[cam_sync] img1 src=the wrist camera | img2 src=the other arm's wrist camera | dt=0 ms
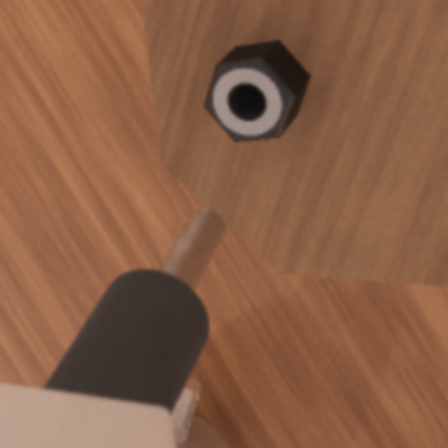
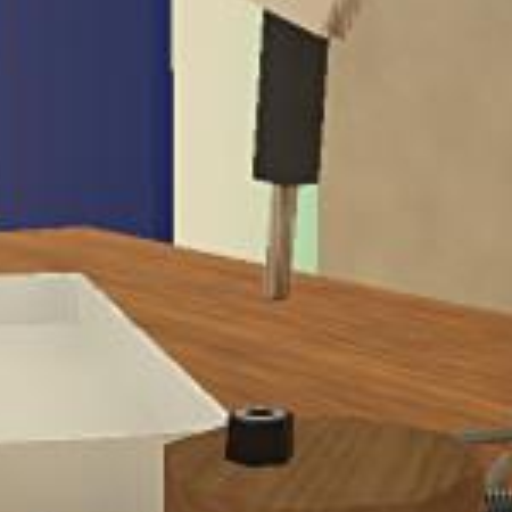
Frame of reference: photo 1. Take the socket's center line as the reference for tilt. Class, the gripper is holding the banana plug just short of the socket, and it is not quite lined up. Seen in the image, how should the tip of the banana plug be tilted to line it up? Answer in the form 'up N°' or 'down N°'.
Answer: down 3.0°

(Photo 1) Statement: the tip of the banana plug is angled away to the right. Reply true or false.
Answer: false

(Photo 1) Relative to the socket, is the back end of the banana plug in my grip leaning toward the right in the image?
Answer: Yes

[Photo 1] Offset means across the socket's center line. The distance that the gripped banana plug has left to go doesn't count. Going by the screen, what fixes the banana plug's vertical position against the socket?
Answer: Bring it higher

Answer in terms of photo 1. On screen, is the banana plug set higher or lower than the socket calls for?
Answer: lower

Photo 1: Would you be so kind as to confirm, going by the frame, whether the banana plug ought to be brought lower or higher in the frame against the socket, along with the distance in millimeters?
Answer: Higher, 5.9 mm

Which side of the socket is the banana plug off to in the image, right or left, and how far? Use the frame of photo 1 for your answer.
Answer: Right, 2.5 mm

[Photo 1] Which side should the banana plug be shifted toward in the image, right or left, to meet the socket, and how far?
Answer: Left, 2.5 mm
